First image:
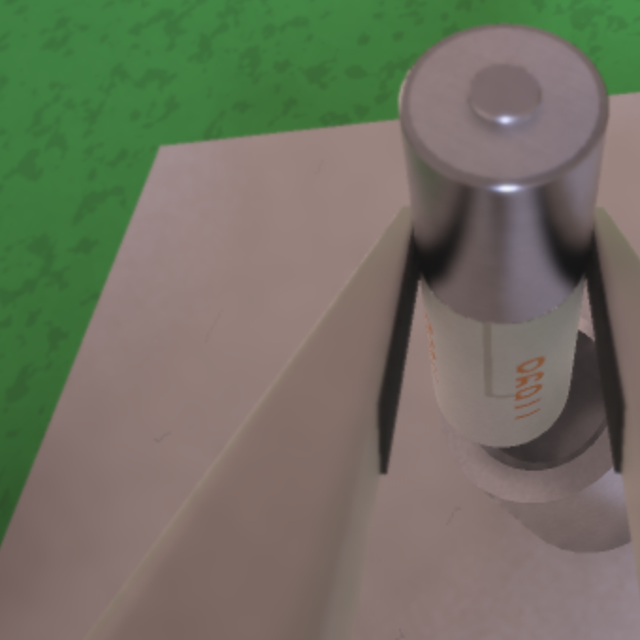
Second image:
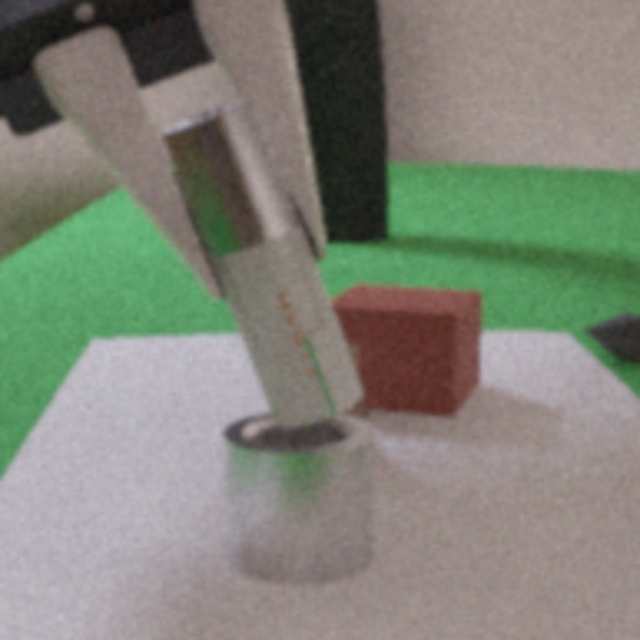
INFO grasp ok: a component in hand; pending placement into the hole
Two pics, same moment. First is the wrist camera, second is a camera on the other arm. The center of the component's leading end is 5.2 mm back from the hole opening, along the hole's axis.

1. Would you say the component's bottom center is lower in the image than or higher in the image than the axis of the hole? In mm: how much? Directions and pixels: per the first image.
Lower, 0.2 mm
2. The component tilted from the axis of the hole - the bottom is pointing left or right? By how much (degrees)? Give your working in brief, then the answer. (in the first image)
Bottom at (502, 378)
50 mm back along its center line: (503, 205)
If it were straight, that would be at (363, 219)
The difference has a component of 132.5 px right
At about 8.13 px/mm, that's 132.5 / 8.13 = 16.3 mm
Its rear end leans asin(16.3 / 50) = 19° that way, so its bottom points left
Final answer: Left, 19°
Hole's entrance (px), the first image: (540, 386)
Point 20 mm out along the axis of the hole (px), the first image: (499, 334)
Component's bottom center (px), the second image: (318, 407)
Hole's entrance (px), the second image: (298, 430)
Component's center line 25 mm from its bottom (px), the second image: (280, 306)
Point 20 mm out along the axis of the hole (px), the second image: (297, 345)
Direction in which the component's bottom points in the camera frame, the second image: [0.34, 0.82, 0.45]
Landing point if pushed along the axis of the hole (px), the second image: (319, 429)
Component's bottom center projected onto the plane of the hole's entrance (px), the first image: (512, 390)
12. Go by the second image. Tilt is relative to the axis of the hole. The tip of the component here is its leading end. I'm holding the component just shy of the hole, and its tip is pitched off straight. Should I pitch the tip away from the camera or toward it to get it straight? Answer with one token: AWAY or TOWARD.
TOWARD
